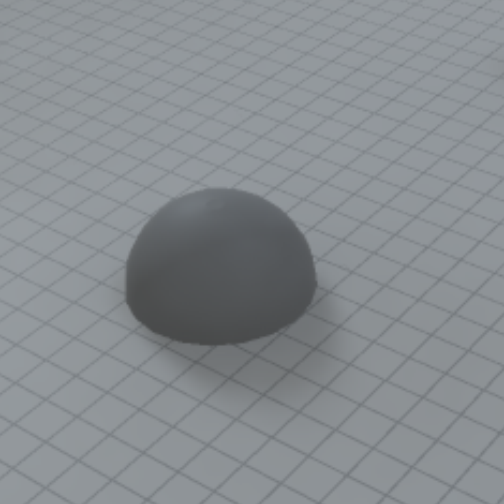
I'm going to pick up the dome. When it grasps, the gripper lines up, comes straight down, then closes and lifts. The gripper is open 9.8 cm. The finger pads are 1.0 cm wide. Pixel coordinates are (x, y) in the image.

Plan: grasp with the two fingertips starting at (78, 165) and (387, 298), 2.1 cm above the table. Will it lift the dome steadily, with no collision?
No.
